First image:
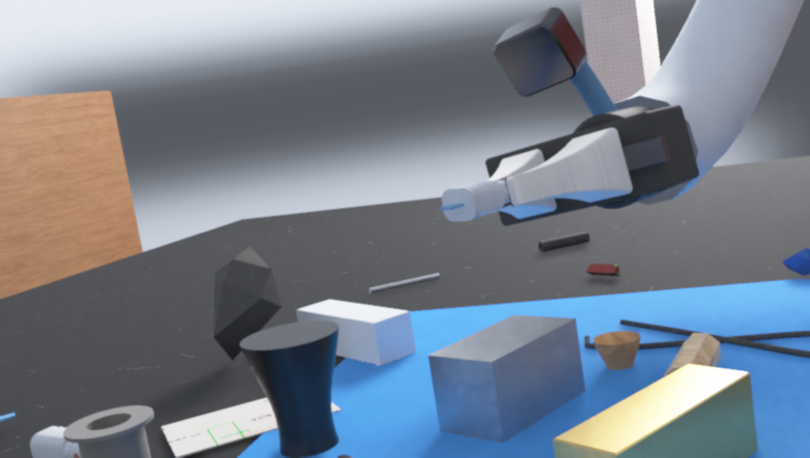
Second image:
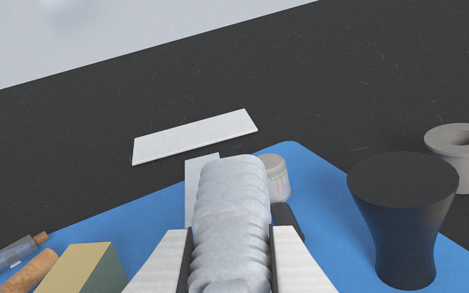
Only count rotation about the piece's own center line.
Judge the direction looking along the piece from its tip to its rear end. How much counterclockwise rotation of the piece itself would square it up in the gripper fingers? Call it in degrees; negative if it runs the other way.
9
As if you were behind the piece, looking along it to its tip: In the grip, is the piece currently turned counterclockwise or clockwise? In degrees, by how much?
9 degrees counterclockwise
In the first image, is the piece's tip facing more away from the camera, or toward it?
toward
